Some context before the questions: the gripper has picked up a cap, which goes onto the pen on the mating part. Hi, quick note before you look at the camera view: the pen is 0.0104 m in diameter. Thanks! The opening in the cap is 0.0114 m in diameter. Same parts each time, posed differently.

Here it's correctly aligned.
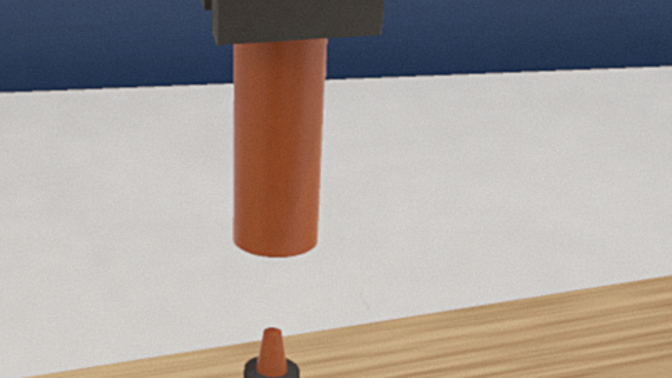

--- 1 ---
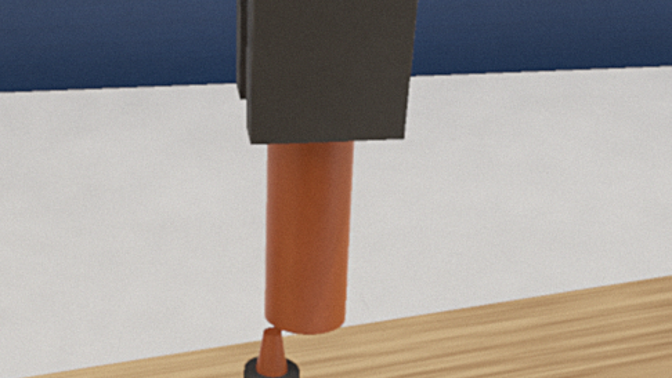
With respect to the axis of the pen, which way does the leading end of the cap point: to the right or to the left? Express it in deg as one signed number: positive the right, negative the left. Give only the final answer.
0
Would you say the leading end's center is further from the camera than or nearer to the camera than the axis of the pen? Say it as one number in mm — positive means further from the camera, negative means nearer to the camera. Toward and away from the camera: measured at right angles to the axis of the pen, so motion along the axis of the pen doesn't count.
5
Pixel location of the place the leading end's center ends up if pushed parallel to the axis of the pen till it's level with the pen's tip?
(304, 318)
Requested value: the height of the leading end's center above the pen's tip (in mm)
0 mm

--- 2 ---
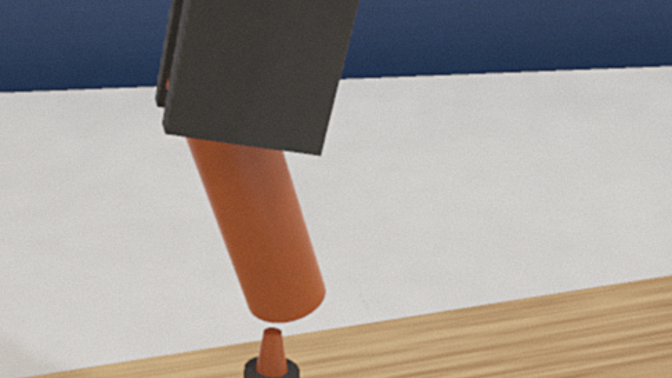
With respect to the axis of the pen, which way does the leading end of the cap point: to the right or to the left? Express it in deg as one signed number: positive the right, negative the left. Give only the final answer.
15
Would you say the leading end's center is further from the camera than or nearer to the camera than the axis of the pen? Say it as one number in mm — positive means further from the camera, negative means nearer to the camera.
6
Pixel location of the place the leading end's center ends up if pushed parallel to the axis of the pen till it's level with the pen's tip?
(285, 316)
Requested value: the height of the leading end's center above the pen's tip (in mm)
4 mm
